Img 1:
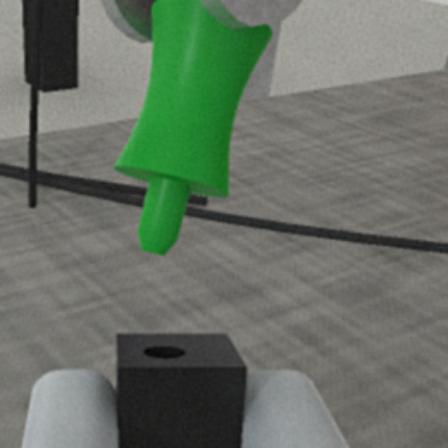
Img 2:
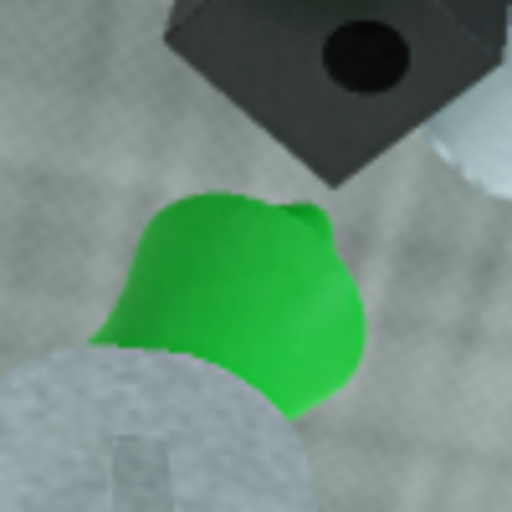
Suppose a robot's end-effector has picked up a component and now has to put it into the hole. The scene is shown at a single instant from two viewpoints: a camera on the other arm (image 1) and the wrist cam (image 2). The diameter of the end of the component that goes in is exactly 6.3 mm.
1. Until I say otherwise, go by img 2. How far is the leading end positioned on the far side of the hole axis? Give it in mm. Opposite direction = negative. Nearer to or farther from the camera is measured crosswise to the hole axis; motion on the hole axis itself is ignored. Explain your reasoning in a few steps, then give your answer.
Img 2: leading end at [309, 223], hole at [365, 57]
Img 1: leading end at [153, 253], hole at [164, 352]
Let g be the gap along the axis, d the offset away from img 2's camera, and s the offset to the right in img 2
s ≈ -1.6 mm
In img 2 it looks 12.2 mm out along the axis: 0.56 g + 0.83 d + 0.01 s = 12.2
In img 1 it looks 15.0 mm out along the axis: 0.95 g + 0.22 d - 0.2 s = 15.0
Solving: g = 14.3 mm, d = 5.1 mm
So: 5.1
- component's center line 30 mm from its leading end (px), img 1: [205, 46]
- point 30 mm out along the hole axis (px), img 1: [171, 143]
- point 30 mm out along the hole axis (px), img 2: [314, 312]
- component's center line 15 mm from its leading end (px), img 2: [220, 338]
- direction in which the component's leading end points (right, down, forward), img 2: [0.49, -0.61, 0.62]
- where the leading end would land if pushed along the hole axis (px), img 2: [333, 110]
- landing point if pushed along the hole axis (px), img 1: [150, 342]
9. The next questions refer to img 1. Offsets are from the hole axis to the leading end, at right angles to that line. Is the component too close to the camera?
No.
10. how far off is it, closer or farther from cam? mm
farther, 5.0 mm
